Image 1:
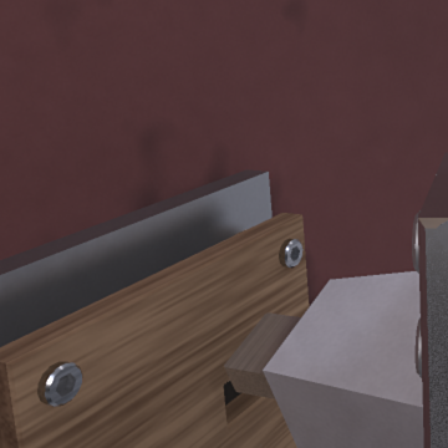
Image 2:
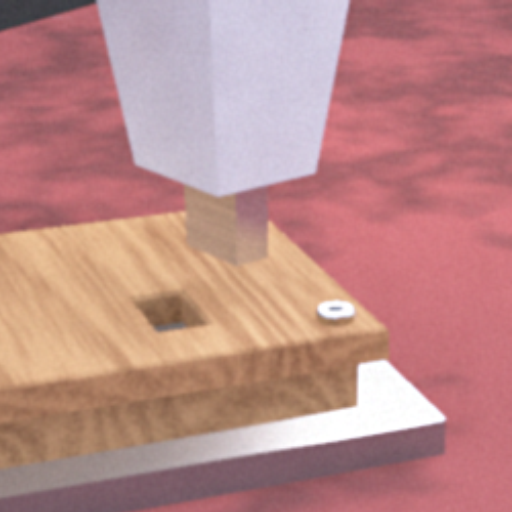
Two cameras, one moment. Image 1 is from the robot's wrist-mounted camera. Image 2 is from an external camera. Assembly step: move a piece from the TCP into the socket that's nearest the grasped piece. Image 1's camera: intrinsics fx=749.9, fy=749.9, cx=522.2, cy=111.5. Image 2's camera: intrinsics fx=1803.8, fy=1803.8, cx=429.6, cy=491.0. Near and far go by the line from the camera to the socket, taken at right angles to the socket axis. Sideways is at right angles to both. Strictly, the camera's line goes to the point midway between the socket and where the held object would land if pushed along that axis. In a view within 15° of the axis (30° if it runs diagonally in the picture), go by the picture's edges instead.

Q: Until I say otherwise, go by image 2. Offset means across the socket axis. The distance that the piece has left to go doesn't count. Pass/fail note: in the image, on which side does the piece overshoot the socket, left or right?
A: Right
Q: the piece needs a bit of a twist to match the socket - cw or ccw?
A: cw
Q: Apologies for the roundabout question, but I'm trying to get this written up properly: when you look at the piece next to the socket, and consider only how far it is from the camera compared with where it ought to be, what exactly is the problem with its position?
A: It's too far from the camera
